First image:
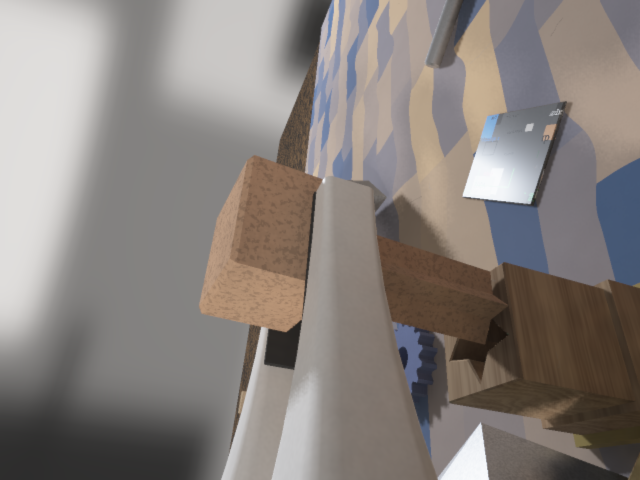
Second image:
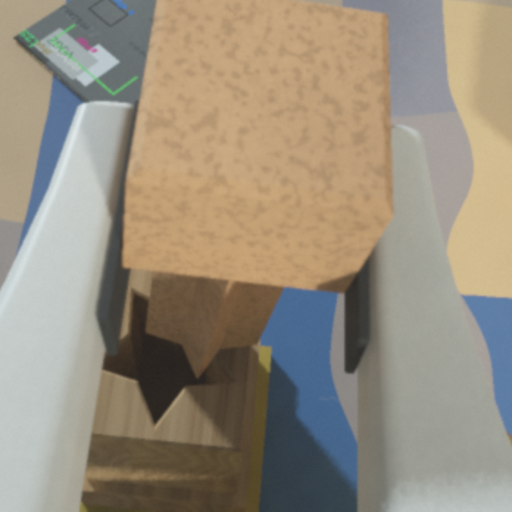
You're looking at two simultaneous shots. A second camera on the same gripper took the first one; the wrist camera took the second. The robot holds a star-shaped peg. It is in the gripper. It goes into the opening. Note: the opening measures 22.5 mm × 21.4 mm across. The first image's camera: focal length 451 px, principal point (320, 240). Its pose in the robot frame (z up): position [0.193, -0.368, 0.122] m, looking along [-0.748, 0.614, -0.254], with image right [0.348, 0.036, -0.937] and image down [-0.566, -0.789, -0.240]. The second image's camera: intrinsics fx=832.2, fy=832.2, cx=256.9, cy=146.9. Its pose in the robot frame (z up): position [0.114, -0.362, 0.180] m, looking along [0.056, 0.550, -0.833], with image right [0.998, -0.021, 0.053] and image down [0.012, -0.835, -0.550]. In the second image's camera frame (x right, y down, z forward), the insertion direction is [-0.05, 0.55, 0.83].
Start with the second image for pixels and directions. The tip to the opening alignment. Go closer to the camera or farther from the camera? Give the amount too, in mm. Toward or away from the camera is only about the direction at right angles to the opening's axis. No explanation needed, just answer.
Closer, 3.7 mm
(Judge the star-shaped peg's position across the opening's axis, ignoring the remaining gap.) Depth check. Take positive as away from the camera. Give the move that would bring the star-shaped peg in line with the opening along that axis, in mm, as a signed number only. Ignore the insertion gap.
-3.7
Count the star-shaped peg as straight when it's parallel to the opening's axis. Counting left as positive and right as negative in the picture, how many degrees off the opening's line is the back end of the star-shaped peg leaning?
-6°
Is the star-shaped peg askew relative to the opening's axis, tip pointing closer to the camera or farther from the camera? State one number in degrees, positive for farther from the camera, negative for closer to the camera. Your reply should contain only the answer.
+2
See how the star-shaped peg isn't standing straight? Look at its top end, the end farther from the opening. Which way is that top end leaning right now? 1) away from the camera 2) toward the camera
2
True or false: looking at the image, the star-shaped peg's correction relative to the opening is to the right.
False
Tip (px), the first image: (482, 308)
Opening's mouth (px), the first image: (474, 334)
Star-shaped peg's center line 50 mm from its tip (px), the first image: (299, 257)
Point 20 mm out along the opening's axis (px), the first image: (404, 319)
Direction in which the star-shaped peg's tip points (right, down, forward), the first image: [0.90, 0.27, 0.35]
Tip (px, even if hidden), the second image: (202, 323)
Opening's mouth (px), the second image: (166, 350)
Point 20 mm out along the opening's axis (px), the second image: (160, 301)
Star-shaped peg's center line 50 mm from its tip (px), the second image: (246, 170)
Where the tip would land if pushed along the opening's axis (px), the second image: (202, 325)
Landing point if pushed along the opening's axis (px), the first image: (485, 309)
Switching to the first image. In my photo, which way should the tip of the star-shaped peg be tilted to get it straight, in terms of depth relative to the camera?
Toward the camera
